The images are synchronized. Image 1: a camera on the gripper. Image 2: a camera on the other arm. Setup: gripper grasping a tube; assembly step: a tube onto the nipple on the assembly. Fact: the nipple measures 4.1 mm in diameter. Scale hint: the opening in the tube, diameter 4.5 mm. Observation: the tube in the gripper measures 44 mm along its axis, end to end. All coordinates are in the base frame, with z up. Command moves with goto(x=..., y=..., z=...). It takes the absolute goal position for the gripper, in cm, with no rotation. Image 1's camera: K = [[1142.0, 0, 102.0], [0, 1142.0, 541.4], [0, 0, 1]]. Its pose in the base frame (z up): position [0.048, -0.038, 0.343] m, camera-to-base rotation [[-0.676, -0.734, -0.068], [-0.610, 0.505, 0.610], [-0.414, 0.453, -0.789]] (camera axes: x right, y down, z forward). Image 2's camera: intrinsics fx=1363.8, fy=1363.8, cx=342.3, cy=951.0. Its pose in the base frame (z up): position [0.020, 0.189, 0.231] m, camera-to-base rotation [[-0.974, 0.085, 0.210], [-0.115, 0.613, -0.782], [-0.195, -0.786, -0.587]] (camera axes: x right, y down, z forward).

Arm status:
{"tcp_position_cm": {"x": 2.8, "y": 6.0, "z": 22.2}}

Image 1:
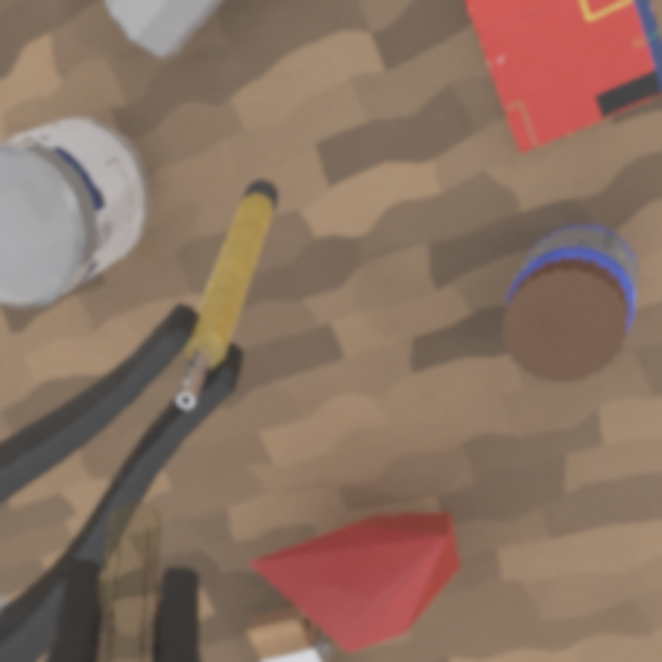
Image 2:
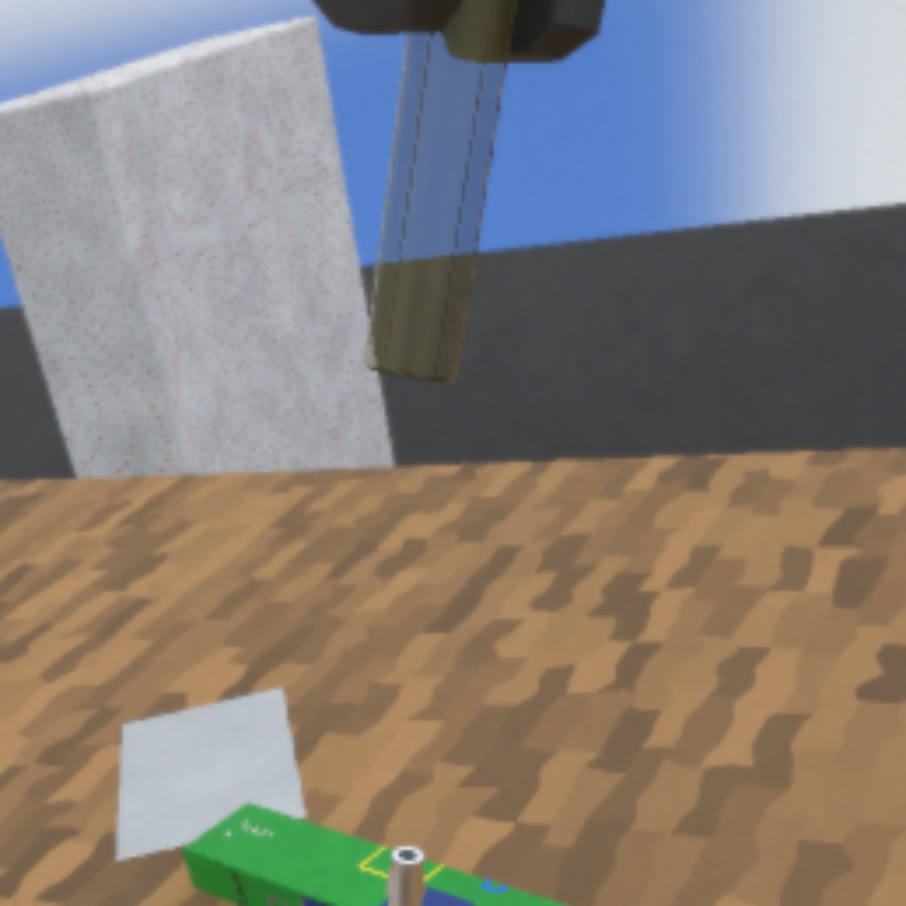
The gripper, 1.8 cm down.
goto(x=2.8, y=6.0, z=20.4)
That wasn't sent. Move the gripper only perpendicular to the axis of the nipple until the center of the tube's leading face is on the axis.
goto(x=2.5, y=6.4, z=22.2)
